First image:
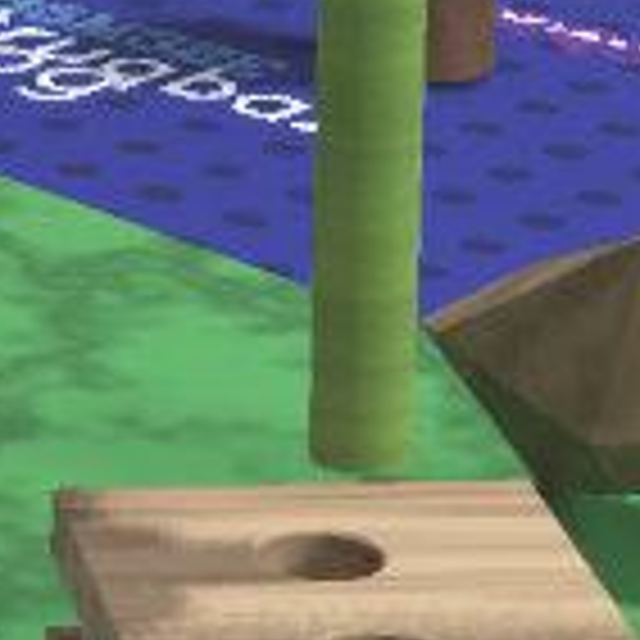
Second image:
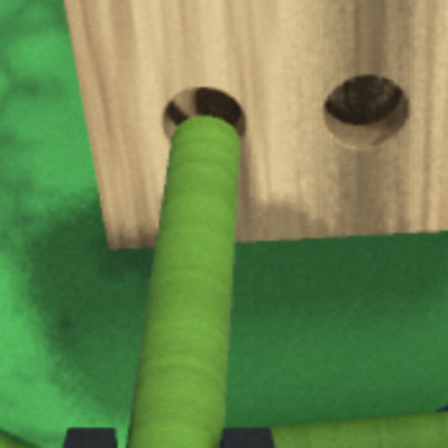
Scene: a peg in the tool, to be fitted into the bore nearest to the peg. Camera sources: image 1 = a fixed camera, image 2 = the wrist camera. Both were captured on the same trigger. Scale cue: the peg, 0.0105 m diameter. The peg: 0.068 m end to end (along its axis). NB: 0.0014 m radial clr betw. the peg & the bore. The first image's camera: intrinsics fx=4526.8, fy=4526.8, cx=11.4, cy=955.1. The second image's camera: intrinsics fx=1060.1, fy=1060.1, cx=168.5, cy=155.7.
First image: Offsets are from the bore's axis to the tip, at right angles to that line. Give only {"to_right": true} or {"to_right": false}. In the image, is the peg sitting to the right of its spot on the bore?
{"to_right": true}
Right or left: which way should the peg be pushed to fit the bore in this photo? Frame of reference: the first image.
It should be pushed to the left.
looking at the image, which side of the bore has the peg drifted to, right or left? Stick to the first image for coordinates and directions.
right
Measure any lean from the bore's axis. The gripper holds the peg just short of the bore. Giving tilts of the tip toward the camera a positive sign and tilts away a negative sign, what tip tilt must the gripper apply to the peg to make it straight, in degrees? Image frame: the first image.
-1.6°
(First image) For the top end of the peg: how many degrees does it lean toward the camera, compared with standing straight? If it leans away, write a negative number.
-1.6°
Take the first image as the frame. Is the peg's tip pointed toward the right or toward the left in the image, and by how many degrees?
Toward the right, 3.3°
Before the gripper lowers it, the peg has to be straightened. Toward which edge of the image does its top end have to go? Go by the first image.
Right
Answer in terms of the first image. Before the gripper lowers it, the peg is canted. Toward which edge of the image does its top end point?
Left
